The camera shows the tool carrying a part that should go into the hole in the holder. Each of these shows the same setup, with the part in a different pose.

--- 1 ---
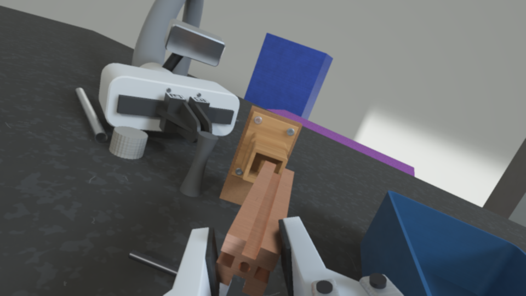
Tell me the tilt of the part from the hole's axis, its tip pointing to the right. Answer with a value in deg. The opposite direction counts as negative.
9
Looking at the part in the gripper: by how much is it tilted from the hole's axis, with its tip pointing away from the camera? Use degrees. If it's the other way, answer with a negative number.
4
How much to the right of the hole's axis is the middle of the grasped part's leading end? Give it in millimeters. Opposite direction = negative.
6.1
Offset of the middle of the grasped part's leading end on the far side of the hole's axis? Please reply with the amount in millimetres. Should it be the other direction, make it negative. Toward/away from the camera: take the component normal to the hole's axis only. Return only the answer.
-0.7
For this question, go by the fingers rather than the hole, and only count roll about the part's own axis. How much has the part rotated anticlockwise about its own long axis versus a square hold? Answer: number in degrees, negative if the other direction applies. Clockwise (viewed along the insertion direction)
-25

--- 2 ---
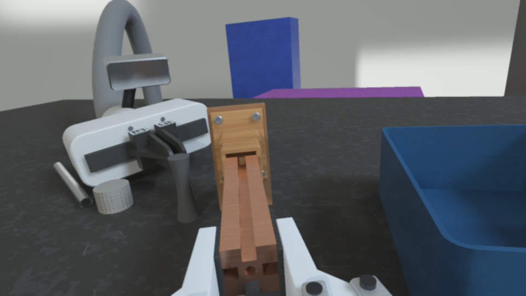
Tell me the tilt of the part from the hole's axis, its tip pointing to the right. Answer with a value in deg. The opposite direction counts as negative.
0
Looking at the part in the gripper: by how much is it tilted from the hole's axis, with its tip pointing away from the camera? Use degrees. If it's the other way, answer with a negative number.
0
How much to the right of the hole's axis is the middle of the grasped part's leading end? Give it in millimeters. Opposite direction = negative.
0.0
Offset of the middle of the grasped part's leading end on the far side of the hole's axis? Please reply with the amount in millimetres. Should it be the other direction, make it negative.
0.0
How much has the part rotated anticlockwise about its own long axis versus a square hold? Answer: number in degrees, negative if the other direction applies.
0

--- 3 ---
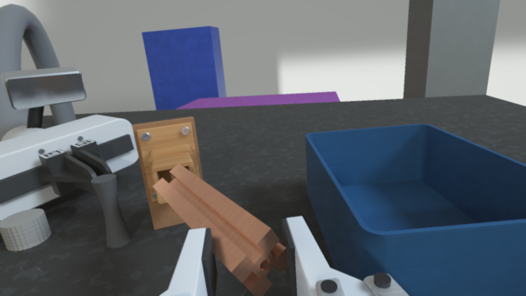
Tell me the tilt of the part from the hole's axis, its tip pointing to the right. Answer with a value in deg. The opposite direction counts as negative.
-15
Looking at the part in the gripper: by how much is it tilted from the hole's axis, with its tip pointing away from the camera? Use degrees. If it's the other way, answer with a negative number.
0
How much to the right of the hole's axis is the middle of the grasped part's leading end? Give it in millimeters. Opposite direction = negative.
-0.1
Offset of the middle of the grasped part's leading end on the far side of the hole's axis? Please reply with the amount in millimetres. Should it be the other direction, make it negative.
-5.2
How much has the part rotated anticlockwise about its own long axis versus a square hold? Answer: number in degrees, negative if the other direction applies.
29

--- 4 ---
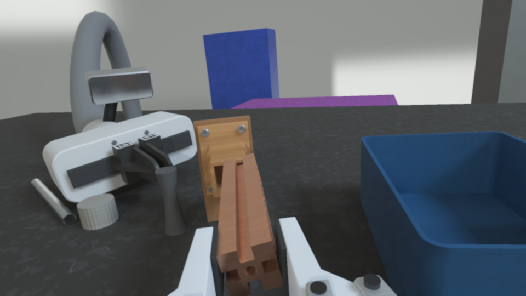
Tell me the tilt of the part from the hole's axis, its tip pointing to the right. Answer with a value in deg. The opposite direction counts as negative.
4
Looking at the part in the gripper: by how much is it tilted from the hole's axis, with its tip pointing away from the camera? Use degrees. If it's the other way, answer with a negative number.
-1
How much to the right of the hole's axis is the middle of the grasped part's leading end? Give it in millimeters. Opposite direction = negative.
9.2
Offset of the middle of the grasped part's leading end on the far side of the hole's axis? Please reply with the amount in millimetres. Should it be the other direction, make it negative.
-8.2
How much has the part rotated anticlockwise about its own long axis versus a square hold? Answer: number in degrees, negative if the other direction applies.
9

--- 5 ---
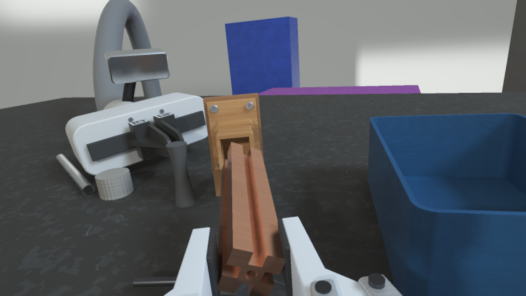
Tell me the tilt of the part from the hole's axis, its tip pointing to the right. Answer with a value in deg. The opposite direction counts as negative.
0
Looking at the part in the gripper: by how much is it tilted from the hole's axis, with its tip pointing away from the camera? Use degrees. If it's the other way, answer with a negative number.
-6
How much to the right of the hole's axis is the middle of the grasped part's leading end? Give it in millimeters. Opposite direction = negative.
3.2
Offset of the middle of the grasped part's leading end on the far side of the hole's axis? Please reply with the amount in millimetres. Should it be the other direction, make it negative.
-2.0
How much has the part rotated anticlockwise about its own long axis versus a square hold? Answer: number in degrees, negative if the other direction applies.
-24
